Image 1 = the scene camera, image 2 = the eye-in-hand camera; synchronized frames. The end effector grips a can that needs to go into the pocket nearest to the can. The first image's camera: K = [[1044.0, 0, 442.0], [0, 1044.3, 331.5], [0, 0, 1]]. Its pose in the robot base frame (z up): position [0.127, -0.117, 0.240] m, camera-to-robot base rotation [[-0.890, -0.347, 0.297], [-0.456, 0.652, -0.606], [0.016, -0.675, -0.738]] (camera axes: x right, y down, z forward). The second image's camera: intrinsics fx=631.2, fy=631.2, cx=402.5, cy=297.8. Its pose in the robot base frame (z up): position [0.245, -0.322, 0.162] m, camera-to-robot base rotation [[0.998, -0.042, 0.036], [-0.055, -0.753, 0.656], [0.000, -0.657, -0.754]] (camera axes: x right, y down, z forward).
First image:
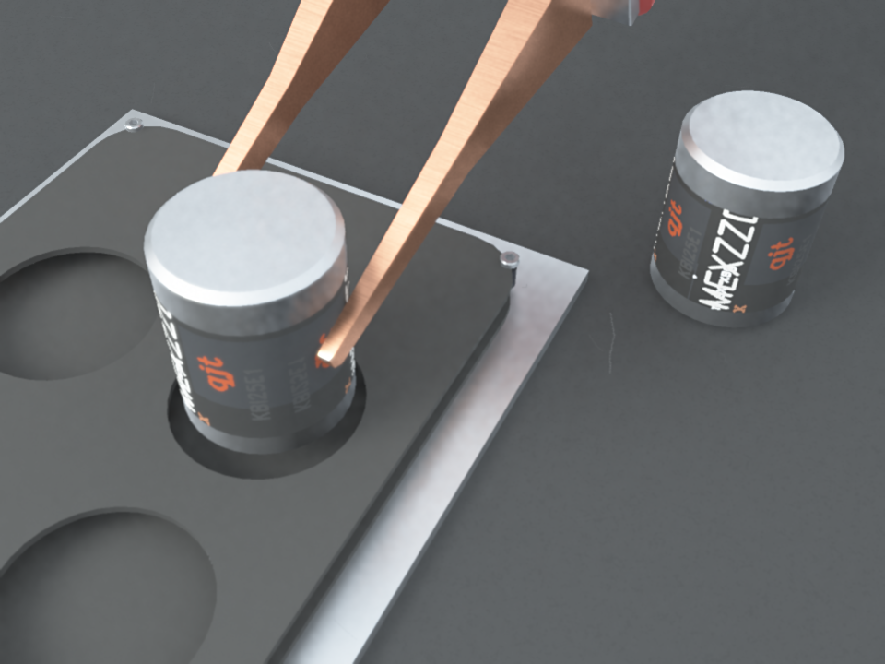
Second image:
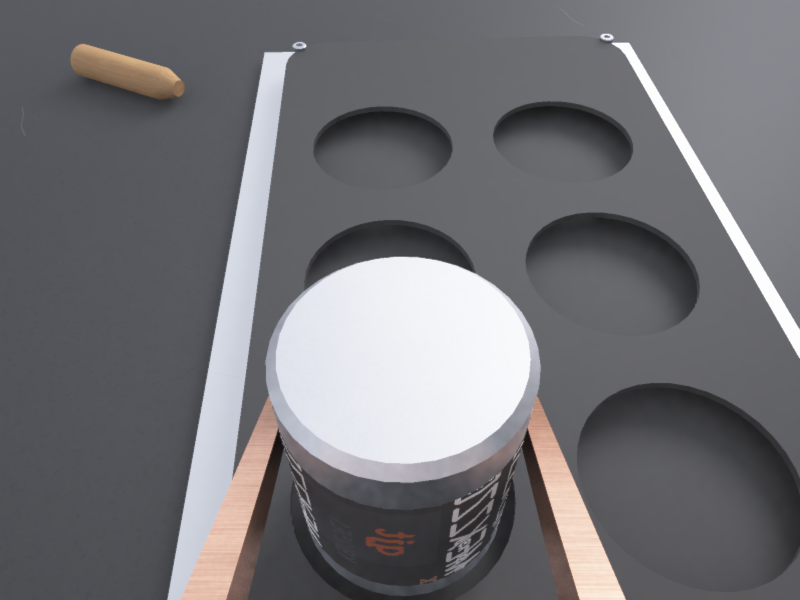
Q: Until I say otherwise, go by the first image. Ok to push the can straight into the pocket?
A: Yes. It's lined up and straight, so slide it straight in.
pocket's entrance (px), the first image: (267, 397)
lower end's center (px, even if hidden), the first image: (270, 389)
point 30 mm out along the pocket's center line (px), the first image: (254, 322)
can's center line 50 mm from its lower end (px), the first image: (249, 256)
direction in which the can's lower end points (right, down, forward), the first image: [-0.02, 0.67, 0.74]
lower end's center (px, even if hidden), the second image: (402, 495)
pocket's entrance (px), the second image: (402, 490)
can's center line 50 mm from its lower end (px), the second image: (402, 377)
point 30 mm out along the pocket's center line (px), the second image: (402, 428)
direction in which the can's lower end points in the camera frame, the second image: [0.00, 0.66, 0.75]
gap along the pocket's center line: 1 mm
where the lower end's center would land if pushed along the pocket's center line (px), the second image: (402, 497)
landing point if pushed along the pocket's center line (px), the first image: (271, 392)
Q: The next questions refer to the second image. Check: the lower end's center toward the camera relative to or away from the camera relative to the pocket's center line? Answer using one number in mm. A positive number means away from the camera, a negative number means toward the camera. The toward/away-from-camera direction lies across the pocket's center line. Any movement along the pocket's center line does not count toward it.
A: -2
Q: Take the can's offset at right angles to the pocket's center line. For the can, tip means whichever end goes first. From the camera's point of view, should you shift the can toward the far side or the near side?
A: The far side
